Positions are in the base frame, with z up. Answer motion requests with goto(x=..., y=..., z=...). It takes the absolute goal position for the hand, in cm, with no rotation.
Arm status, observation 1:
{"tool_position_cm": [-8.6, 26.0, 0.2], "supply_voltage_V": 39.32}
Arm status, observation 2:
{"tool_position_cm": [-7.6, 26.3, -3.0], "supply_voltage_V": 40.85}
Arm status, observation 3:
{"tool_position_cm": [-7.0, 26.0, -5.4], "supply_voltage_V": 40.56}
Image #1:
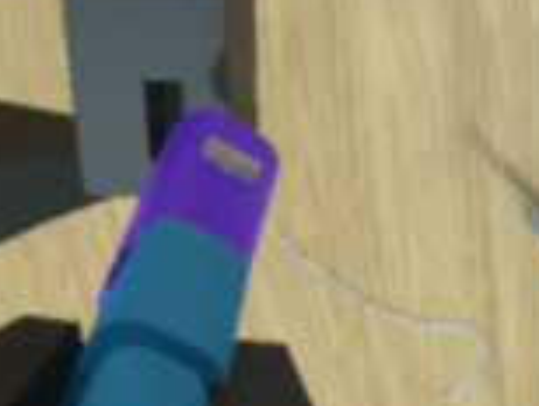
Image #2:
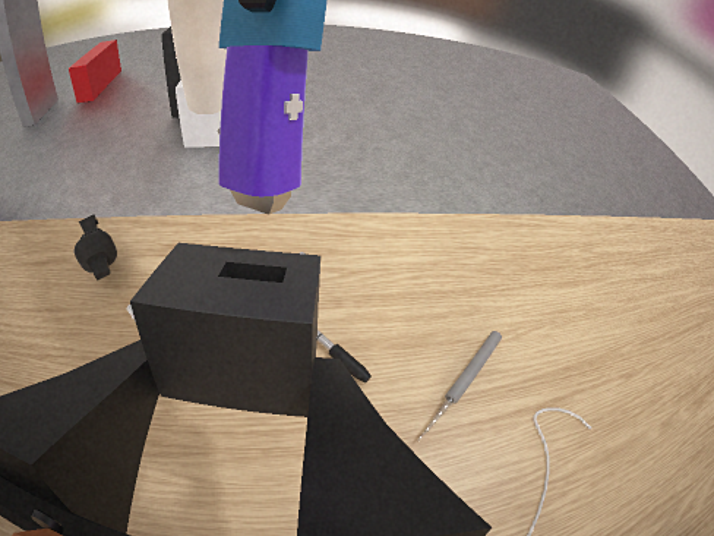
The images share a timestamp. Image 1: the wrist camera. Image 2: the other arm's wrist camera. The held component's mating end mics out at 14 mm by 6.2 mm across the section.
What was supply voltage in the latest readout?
40.56 V
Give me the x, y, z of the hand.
[-7.0, 26.0, -5.4]
